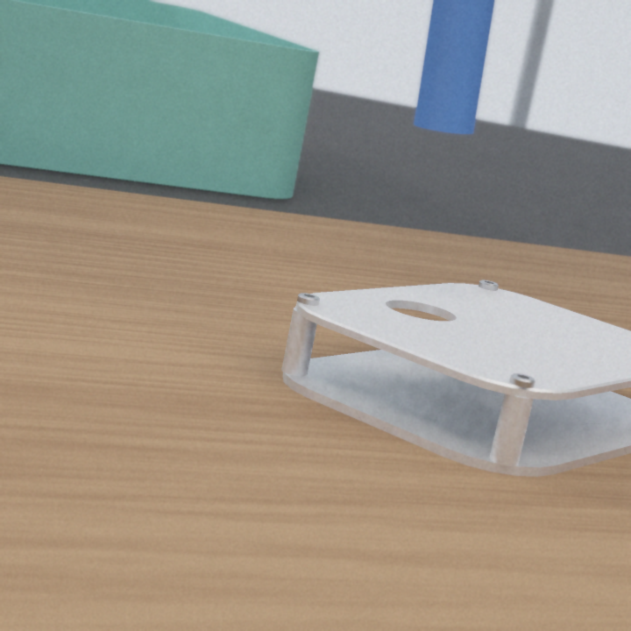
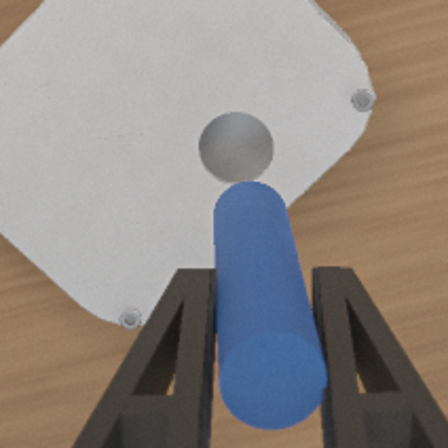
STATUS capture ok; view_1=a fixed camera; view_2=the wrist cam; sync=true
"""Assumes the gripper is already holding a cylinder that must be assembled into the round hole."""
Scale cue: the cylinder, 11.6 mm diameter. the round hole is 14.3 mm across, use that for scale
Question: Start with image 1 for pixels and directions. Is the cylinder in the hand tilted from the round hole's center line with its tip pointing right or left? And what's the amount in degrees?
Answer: 3 degrees right

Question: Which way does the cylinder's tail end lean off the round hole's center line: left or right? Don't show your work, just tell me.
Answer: Left
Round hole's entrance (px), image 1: [421, 310]
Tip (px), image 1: [443, 128]
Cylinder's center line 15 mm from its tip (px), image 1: [456, 50]
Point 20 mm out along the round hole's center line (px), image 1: [442, 212]
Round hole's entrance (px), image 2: [236, 148]
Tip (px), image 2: [250, 216]
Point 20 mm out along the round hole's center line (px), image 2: [233, 180]
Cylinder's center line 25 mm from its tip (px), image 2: [258, 277]
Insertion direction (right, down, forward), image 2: [0.00, -0.24, 0.97]
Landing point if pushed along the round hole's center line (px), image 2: [251, 154]
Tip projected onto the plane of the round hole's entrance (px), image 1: [405, 306]

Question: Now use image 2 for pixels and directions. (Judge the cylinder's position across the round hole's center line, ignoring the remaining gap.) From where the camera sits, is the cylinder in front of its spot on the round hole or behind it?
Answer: behind
